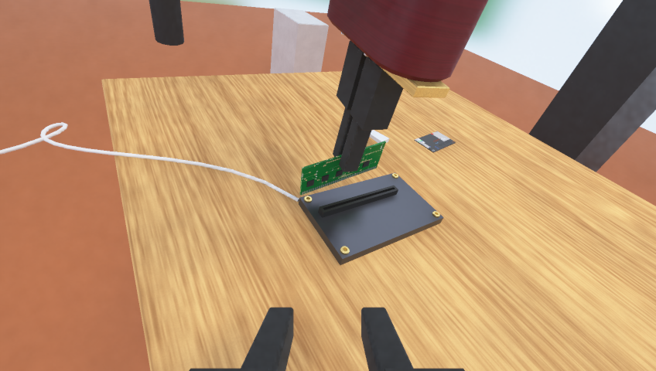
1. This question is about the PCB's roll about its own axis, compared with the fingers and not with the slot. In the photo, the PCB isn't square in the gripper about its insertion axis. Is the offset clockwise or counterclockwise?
Counterclockwise
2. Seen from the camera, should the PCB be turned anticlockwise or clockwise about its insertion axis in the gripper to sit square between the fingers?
Clockwise
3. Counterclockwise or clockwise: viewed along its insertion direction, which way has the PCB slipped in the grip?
It has slipped counterclockwise in the grip.
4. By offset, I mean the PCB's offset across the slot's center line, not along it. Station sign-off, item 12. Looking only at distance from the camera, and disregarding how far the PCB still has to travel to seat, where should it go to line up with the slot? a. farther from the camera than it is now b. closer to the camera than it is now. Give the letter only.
b
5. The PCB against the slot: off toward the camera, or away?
away
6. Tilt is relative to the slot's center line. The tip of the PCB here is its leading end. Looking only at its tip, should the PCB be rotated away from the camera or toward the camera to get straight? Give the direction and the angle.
Toward the camera, 12°
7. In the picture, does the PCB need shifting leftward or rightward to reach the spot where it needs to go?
It needs shifting rightward.
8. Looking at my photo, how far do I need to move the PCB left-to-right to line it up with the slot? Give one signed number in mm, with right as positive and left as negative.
+23.1 mm
